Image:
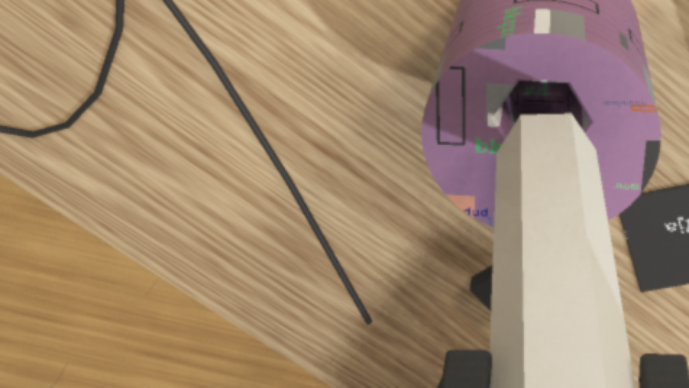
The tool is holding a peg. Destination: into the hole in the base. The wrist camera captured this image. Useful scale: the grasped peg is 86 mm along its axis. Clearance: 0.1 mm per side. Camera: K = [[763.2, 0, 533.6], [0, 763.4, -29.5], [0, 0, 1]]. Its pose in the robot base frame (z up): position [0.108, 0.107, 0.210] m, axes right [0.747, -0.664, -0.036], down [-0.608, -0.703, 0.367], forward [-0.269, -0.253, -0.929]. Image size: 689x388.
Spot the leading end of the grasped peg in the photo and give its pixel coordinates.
(546,151)
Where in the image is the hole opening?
(541,119)
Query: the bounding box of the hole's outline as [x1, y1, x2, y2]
[496, 82, 587, 155]
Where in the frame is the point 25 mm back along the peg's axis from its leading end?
(551,226)
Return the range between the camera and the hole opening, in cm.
18.5 cm
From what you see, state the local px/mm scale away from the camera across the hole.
3.6
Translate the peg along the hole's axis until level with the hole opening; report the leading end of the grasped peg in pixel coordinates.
(547,129)
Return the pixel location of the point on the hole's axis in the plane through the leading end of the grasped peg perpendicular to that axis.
(540,141)
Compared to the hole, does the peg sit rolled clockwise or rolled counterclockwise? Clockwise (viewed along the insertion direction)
Counterclockwise
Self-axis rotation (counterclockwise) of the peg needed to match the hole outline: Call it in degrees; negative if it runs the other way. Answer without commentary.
-3
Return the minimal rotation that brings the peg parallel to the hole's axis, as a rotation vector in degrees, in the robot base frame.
[-3, -2, 0]
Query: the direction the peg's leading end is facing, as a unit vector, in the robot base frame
[-0.04, 0.05, -1.00]
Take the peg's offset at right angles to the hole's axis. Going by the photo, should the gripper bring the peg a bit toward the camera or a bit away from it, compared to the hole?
A bit toward the camera, 2.6 mm.
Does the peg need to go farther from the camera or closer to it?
Closer to the camera, by 2.6 mm.
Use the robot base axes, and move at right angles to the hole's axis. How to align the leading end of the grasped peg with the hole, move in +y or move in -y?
+y
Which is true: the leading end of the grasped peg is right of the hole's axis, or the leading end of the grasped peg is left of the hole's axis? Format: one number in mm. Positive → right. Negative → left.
1.4
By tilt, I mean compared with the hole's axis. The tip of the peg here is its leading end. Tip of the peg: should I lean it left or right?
Right.
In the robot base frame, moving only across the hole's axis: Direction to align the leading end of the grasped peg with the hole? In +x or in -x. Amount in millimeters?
0.8 mm +x
